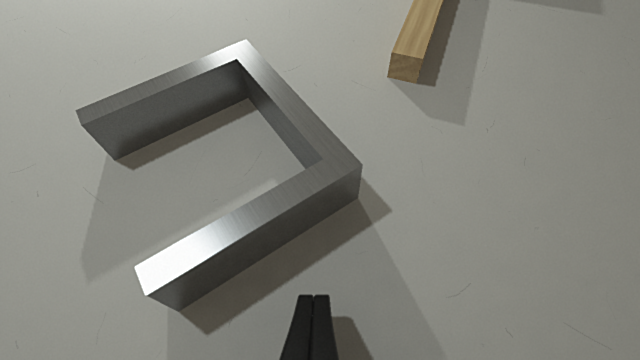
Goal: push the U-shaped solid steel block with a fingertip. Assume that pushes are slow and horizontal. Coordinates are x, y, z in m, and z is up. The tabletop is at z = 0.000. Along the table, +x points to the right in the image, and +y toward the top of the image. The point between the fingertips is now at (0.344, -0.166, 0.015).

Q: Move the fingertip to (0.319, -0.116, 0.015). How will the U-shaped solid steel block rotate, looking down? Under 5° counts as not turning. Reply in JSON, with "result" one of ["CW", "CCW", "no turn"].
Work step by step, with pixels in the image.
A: The push goes from (314, 304) to (268, 206).
In the image, it goes mostly up.
The center of mass is at (240, 142).
The push's line passes through the center of mass.
Pushing up, through the center of mass, slides it with almost no turn.
Answer: {"result": "no turn"}

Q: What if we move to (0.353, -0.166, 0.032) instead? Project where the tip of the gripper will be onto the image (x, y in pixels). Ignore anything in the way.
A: (334, 295)

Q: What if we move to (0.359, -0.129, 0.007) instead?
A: (343, 234)
